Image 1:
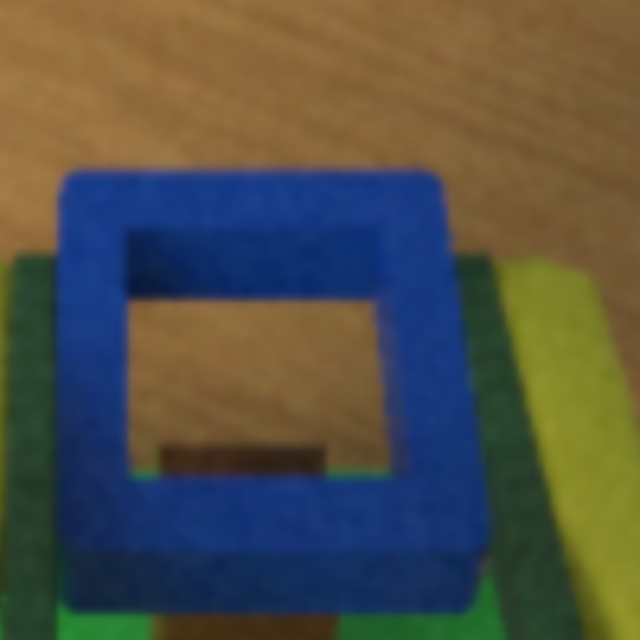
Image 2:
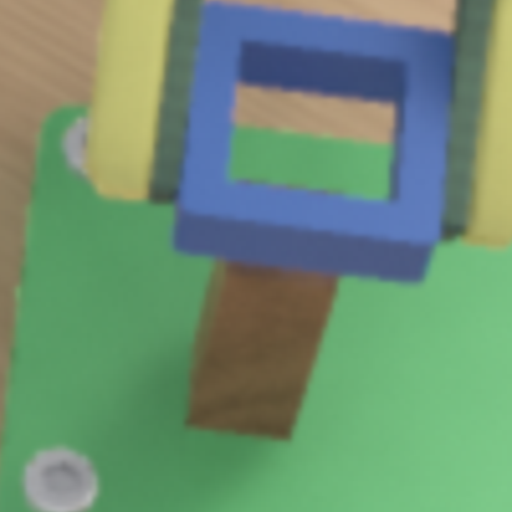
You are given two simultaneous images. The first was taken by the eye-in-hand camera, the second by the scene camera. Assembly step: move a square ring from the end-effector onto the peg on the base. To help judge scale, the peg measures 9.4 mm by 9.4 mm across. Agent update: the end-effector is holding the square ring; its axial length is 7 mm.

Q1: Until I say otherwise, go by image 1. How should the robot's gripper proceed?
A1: It's lined up and straight, so push it straight on.
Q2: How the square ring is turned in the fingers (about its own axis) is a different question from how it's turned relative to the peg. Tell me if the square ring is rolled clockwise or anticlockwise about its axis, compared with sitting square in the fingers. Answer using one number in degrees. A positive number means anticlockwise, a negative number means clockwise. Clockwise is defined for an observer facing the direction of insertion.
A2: 0
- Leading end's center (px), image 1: (255, 418)
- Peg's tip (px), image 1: (246, 526)
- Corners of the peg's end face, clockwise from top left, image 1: (158, 444), (325, 444), (339, 612), (163, 612)
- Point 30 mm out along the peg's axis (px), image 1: (274, 208)
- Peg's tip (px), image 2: (286, 233)
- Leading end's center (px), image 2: (306, 164)
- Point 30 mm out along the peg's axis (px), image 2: (341, 38)
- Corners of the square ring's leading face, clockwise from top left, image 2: (191, 43), (439, 75), (424, 288), (169, 254)
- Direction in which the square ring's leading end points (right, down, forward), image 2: [0.02, 0.49, 0.87]
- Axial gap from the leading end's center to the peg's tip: 11 mm
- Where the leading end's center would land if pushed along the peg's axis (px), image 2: (286, 233)
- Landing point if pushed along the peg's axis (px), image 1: (246, 526)
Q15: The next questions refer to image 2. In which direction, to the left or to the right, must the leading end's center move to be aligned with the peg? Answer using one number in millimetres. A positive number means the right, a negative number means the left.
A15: 0
